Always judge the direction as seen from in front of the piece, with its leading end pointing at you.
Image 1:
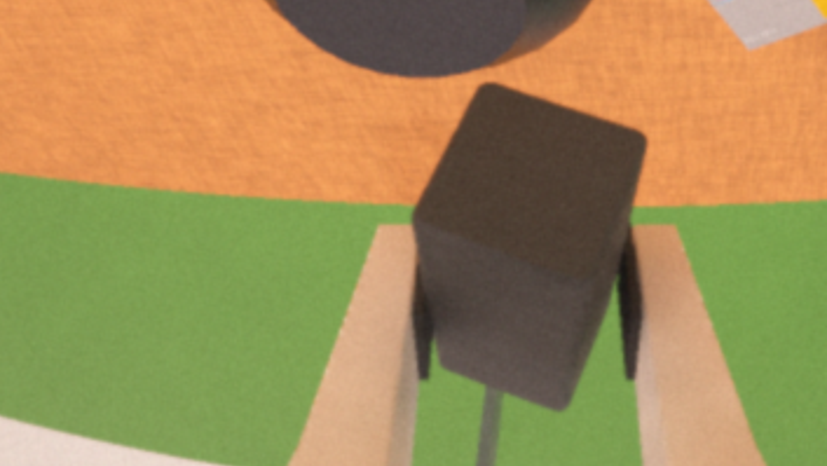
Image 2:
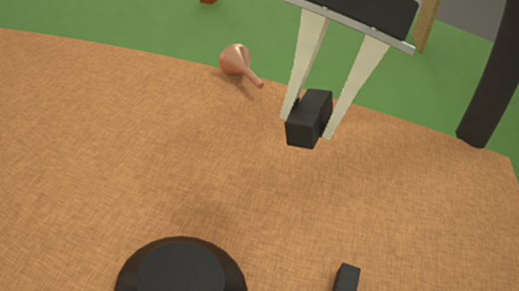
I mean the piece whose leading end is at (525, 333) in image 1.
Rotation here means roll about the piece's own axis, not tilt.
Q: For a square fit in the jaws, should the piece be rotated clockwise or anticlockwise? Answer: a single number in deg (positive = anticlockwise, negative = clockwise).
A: -22

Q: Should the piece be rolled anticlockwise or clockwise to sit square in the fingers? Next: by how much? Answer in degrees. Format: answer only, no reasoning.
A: clockwise, 22 deg

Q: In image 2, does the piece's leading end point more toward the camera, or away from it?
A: toward
